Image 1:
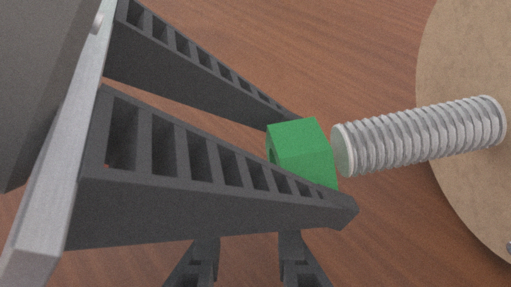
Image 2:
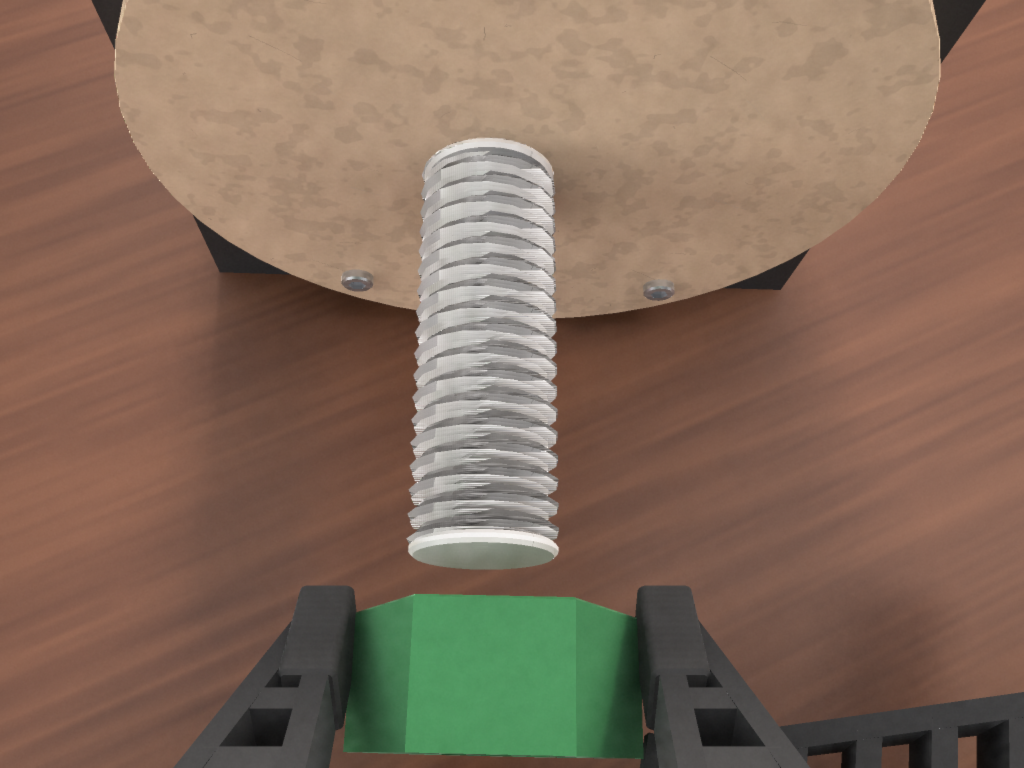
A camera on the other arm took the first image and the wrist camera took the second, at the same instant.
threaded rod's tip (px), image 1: (339, 151)
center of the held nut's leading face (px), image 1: (322, 167)
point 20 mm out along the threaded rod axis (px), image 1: (284, 163)
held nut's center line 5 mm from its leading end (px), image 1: (308, 170)
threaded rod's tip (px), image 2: (483, 556)
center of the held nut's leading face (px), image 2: (496, 614)
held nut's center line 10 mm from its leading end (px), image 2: (494, 695)
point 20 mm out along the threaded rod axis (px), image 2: (480, 722)
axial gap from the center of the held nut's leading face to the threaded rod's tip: 6.7 mm
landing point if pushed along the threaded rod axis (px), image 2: (497, 563)
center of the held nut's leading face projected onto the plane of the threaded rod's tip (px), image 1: (340, 163)
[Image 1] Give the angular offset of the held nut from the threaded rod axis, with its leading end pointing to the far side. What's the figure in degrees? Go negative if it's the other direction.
-1
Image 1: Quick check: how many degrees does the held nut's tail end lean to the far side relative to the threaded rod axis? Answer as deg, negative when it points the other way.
+1
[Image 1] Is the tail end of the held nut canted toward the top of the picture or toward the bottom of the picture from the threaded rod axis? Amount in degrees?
up, 1°
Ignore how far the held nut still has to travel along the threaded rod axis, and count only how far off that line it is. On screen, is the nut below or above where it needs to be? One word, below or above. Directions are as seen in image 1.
below
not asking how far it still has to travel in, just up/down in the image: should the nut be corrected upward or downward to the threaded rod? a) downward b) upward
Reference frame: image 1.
b
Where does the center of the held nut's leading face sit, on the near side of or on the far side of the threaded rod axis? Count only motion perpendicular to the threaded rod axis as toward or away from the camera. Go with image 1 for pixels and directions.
far side
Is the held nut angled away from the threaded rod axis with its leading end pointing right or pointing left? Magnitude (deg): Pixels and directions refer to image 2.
right, 1°
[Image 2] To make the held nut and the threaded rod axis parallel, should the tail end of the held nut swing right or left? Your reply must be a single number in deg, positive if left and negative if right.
-1
